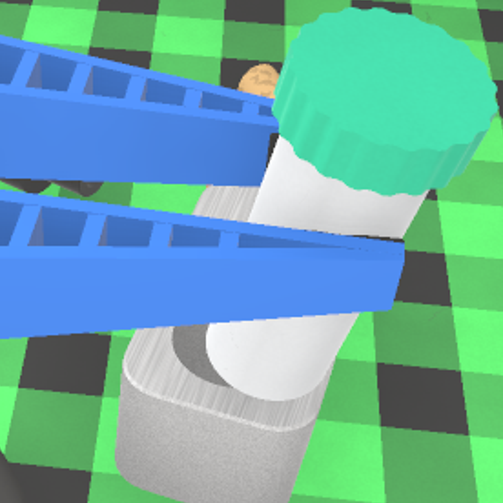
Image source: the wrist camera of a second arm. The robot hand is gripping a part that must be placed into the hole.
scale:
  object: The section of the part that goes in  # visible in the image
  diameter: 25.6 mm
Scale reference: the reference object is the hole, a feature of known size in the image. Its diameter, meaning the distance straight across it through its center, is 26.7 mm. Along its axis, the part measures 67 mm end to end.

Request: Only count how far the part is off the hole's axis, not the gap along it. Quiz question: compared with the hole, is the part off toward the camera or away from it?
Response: Toward it
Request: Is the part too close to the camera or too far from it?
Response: Too close
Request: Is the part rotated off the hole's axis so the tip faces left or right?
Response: left
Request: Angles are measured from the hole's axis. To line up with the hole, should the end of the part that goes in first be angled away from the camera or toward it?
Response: toward
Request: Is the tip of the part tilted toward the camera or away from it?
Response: away
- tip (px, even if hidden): (265, 352)
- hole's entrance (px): (233, 341)
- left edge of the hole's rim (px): (173, 329)
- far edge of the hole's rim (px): (243, 300)
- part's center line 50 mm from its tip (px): (351, 166)
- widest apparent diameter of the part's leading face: 112 px
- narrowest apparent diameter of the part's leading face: 85 px
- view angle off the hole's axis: 45 degrees
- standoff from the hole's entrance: 0.74 cm
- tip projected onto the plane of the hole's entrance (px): (259, 376)
